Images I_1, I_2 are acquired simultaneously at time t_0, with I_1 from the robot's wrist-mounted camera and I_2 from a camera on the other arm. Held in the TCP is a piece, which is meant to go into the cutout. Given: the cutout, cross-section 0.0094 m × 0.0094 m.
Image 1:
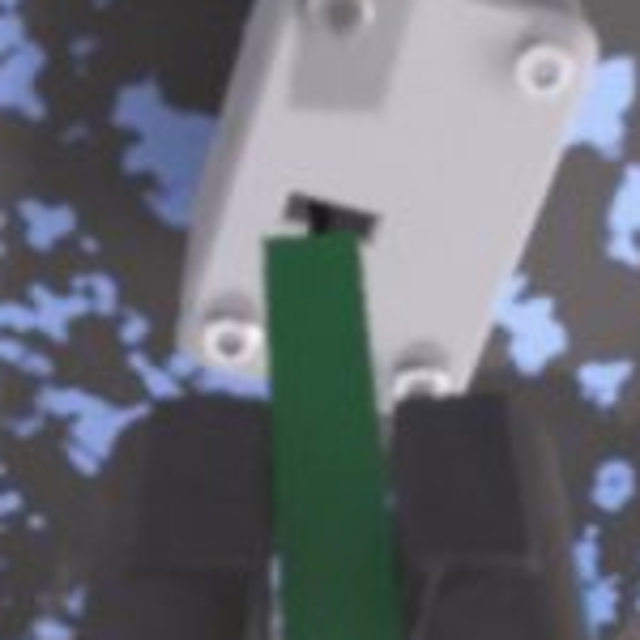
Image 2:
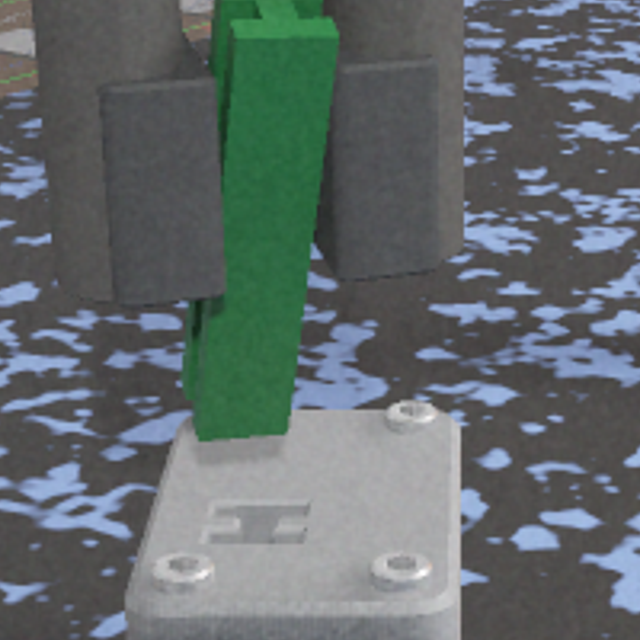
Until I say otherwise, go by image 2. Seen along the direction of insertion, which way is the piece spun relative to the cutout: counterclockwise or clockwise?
It's spun counterclockwise.
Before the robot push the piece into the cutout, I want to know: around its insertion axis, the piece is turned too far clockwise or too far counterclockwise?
Too far counterclockwise
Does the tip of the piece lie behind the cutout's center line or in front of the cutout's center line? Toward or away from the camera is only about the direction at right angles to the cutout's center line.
behind
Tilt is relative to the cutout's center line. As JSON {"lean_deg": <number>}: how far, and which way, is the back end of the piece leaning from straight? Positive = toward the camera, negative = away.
{"lean_deg": 20}
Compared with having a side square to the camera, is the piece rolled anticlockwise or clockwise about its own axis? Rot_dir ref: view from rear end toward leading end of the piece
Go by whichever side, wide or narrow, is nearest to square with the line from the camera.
anticlockwise
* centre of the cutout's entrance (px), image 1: (320, 243)
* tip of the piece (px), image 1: (310, 266)
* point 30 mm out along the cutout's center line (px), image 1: (326, 405)
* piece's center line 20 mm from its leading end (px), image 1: (323, 438)
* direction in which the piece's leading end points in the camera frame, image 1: [-0.07, -0.61, 0.79]
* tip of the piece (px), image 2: (234, 407)
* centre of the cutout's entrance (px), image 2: (256, 521)
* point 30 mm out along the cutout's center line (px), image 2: (246, 245)
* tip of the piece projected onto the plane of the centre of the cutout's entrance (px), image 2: (238, 508)
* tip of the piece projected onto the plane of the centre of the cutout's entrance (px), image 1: (309, 212)
